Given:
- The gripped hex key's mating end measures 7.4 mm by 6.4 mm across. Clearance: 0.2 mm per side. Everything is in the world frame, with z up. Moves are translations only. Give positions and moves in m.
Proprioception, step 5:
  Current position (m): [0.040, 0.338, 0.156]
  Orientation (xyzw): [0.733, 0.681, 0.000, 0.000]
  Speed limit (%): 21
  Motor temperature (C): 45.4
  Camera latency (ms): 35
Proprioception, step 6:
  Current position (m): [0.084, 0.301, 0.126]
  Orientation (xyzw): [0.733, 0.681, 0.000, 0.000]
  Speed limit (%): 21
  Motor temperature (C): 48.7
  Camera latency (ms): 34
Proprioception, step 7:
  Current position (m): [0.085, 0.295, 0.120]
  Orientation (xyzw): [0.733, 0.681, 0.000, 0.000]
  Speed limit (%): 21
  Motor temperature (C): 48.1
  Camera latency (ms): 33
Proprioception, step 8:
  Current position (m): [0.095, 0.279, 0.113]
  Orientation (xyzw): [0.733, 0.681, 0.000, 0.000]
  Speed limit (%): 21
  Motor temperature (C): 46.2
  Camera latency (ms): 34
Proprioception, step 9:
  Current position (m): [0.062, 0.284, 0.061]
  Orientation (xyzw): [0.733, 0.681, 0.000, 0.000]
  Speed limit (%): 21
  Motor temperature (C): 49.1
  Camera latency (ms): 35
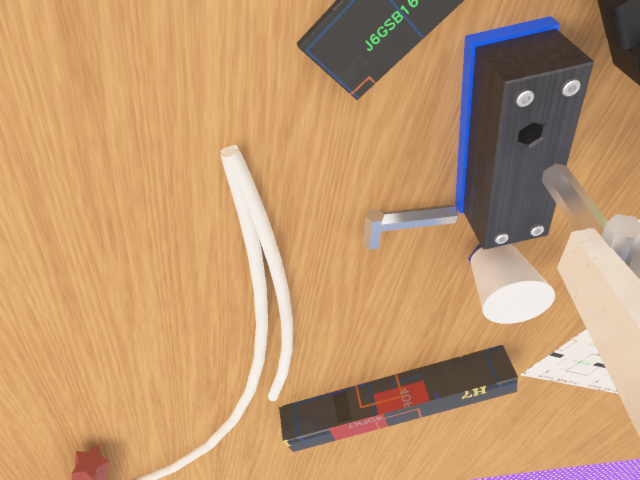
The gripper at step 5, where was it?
[0.040, 0.338, 0.156]
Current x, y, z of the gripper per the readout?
[0.062, 0.284, 0.061]
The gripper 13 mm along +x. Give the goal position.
[0.075, 0.284, 0.061]
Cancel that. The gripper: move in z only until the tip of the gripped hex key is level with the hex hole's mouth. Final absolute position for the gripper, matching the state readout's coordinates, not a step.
[0.062, 0.284, 0.052]
